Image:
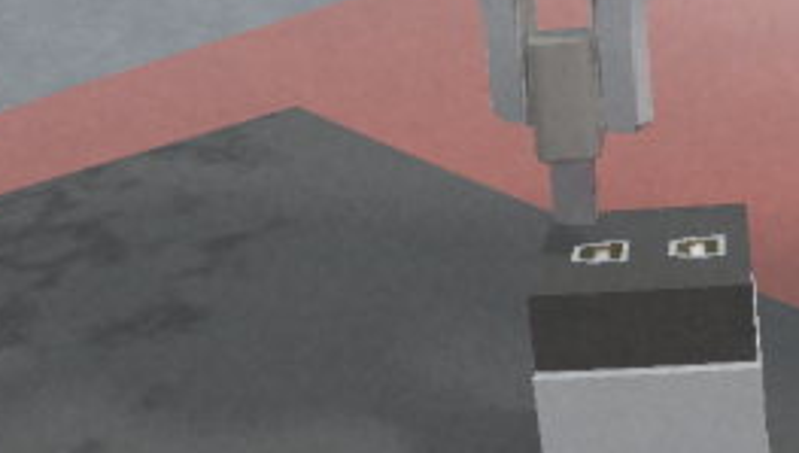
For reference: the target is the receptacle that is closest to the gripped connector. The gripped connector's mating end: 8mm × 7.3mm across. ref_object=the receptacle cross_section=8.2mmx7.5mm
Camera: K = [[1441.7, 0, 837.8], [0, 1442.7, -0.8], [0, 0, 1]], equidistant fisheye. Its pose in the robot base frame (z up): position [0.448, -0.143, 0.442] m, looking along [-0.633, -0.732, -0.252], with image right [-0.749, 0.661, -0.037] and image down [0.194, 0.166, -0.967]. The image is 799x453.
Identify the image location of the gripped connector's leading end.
(577, 218)
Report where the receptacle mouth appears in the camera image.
(600, 252)
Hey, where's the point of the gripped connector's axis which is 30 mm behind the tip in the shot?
(562, 48)
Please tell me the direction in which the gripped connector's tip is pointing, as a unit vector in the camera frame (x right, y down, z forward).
[0.05, 0.99, 0.16]
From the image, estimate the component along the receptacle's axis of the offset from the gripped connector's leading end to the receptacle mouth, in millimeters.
5.7 mm
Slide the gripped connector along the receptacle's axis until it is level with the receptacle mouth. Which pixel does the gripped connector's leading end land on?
(580, 249)
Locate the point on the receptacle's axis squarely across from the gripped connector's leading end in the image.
(597, 221)
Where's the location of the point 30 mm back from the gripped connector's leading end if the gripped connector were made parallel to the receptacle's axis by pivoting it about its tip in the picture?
(561, 48)
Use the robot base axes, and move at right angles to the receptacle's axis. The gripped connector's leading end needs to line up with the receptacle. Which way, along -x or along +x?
-x
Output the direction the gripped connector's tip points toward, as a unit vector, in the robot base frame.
[0.05, 0.07, -1.00]
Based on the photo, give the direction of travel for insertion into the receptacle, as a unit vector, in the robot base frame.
[0.05, 0.07, -1.00]
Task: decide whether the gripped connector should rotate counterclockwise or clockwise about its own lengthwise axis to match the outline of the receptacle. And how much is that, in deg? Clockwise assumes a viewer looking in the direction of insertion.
Unclear from this view: somewhere between 12° clockwise and 19° counterclockwise. I'd look again from closer, or from another side.
